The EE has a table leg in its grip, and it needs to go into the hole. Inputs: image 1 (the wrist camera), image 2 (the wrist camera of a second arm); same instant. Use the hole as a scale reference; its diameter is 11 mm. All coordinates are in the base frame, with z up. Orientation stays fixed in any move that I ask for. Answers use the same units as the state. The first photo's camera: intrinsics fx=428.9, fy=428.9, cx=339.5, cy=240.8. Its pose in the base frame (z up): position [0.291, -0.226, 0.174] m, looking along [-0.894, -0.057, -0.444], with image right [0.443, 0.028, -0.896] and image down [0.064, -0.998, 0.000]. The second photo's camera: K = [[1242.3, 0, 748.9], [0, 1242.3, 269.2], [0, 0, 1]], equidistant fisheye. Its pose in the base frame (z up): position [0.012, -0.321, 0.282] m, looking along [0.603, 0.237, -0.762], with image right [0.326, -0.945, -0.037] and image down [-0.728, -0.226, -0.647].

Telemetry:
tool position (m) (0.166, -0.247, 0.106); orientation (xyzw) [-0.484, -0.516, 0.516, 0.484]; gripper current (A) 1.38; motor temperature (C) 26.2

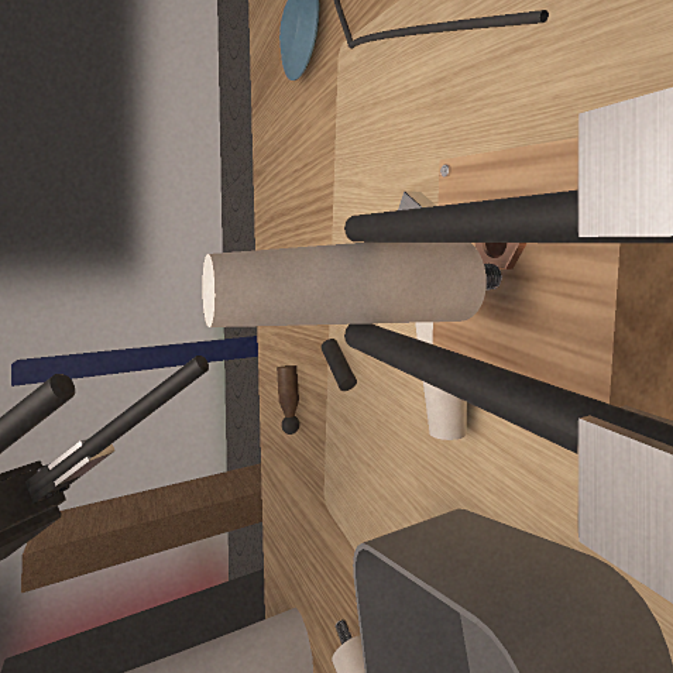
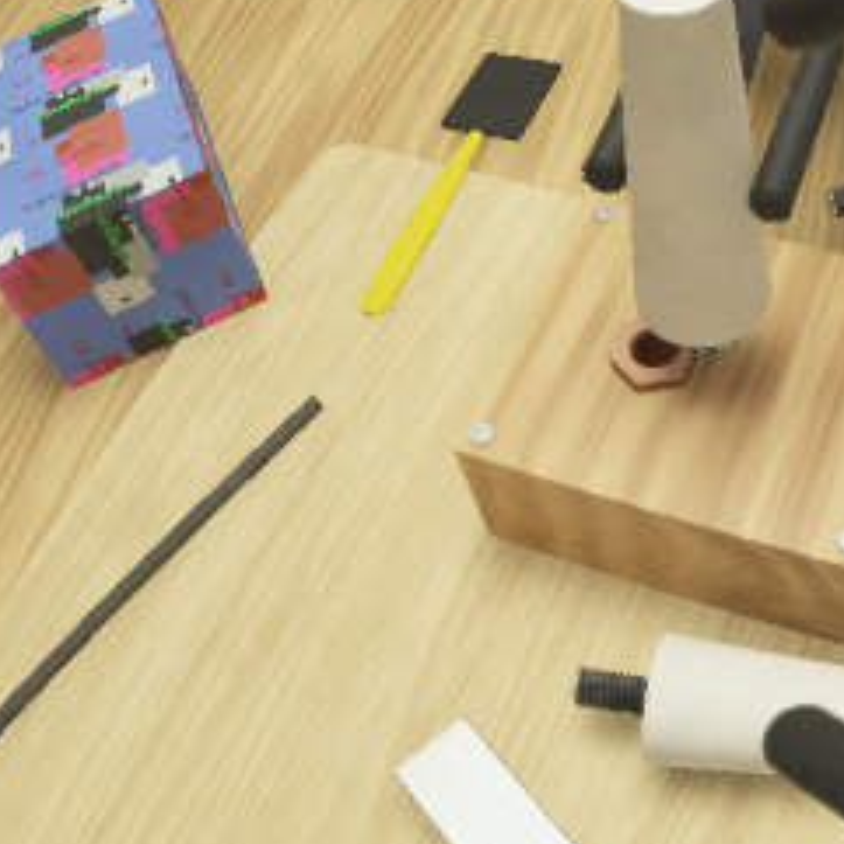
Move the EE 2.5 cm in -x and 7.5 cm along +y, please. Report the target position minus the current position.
(-0.025, 0.075, 0.000)
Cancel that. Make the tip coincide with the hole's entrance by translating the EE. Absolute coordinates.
(0.163, -0.234, 0.103)
